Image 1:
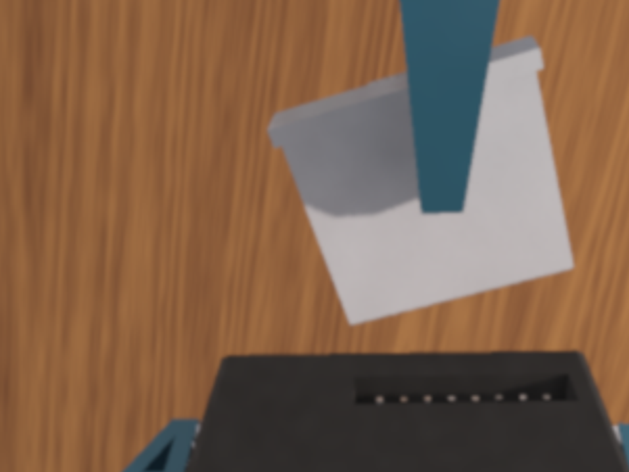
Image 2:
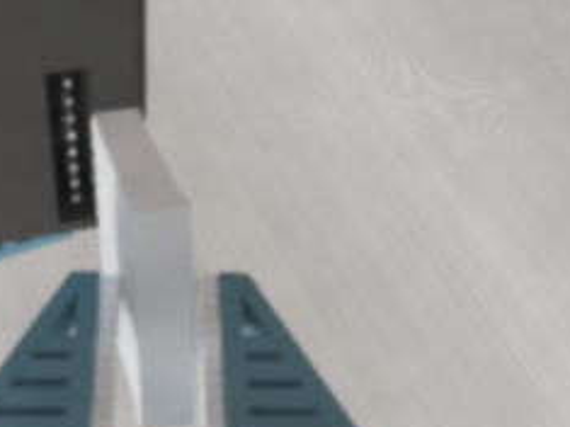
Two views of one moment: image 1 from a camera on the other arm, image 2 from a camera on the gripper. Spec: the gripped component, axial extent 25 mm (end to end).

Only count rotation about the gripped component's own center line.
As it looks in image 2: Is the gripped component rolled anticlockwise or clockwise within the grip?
Anticlockwise
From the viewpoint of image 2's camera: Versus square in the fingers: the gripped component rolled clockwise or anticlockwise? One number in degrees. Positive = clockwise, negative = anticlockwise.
-2
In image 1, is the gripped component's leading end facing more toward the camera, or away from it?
Away
